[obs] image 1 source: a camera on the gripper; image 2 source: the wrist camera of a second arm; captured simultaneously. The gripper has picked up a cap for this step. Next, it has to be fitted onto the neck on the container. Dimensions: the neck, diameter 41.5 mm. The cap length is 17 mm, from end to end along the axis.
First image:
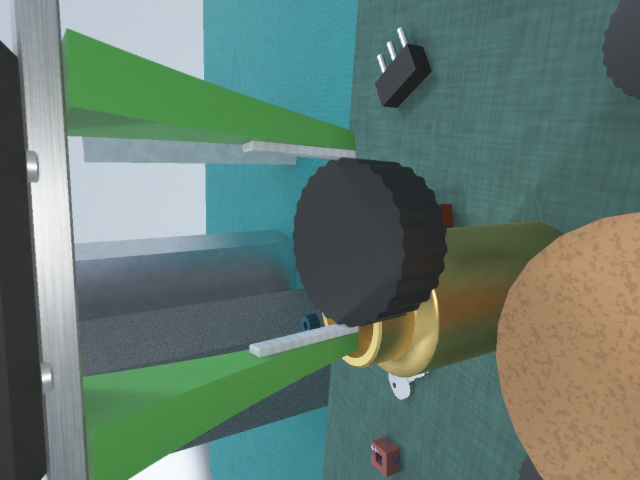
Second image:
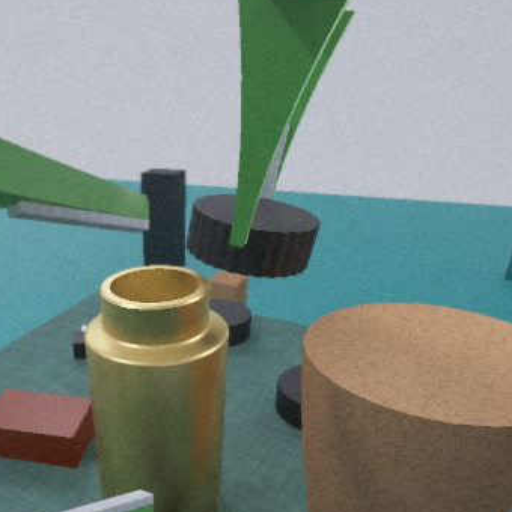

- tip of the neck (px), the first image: (346, 312)
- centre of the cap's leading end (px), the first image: (381, 239)
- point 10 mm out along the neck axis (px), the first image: (323, 316)
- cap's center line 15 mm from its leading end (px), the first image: (344, 242)
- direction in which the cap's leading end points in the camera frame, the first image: [0.79, -0.06, 0.61]
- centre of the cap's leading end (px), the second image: (245, 253)
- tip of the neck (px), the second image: (154, 284)
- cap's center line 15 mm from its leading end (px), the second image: (254, 216)
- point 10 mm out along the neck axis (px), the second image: (153, 258)
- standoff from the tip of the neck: 0.40 cm
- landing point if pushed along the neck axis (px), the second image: (244, 263)
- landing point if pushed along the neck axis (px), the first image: (391, 238)

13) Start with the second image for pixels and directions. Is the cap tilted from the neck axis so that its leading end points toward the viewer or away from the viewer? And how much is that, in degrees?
away, 1°

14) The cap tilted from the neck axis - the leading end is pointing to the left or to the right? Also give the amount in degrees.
left, 9°

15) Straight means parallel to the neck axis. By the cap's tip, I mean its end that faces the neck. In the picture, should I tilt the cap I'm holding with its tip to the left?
No

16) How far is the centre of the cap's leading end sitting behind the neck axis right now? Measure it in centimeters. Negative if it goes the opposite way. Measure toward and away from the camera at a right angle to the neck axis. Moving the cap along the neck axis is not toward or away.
+2.15

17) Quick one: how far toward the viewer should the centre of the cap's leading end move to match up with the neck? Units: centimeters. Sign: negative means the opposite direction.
+2.15

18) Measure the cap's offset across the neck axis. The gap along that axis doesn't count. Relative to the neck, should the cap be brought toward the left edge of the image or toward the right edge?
It should be brought toward the left edge.

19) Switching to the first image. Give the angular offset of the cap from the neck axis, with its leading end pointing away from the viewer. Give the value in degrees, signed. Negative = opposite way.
+9

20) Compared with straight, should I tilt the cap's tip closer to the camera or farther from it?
Closer to the camera.
